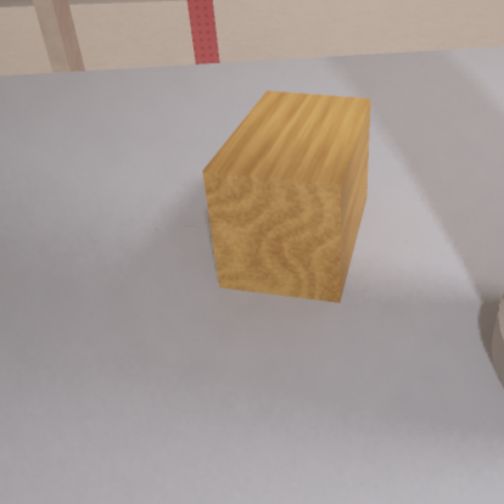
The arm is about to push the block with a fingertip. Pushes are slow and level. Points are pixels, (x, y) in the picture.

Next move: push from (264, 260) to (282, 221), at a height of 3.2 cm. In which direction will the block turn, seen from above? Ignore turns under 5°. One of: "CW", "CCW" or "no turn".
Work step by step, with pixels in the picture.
In the picture, it goes mostly up.
The center of mass is at (300, 186). Projected to the push's height, it's at (299, 182).
The push's line passes through the center of mass.
Pushing up, through the center of mass, slides it with almost no turn.
Answer: no turn
